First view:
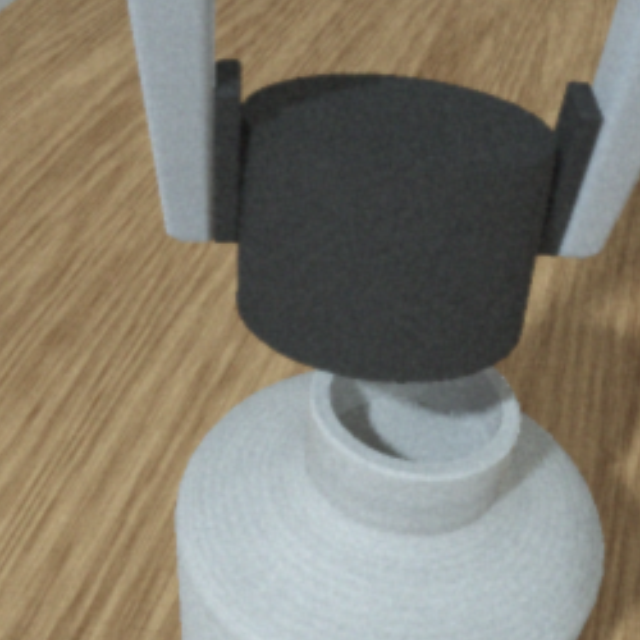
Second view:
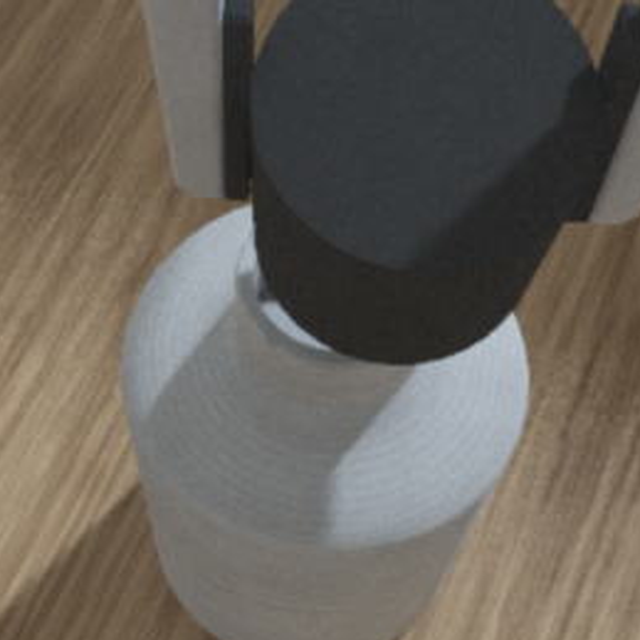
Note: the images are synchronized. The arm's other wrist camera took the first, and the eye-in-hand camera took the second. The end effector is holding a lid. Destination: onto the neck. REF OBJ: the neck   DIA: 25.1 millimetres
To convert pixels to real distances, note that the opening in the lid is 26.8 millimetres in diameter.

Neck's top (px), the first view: (416, 398)
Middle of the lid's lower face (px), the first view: (380, 308)
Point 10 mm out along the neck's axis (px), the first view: (428, 333)
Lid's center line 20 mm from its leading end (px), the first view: (397, 137)
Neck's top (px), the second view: (338, 276)
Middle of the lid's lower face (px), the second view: (395, 230)
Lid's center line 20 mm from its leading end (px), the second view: (423, 121)
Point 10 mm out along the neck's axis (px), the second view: (345, 222)
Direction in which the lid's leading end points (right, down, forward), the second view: [-0.03, 0.15, 0.99]
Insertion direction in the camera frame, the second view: [-0.04, 0.32, 0.95]
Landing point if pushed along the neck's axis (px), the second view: (382, 293)
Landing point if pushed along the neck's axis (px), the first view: (368, 386)
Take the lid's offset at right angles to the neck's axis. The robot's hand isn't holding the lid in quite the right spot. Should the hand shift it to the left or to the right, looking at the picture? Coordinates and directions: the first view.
It should shift it to the right.
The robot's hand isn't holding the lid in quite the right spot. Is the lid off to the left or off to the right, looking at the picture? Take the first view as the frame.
It's off to the left.
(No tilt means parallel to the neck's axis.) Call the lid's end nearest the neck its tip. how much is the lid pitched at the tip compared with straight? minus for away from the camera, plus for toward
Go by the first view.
+10°
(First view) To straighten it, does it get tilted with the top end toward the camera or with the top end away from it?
Top toward
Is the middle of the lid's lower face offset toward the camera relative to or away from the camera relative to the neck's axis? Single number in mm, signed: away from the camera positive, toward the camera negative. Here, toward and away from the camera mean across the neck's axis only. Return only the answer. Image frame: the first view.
1
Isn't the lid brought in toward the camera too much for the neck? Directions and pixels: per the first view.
No
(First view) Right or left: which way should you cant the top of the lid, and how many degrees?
Right, 2 degrees
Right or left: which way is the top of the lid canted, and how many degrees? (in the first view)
Left, 2 degrees
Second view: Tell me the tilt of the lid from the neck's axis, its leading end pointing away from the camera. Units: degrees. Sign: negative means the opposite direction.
10
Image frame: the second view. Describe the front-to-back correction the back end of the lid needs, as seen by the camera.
Leaning away from the camera
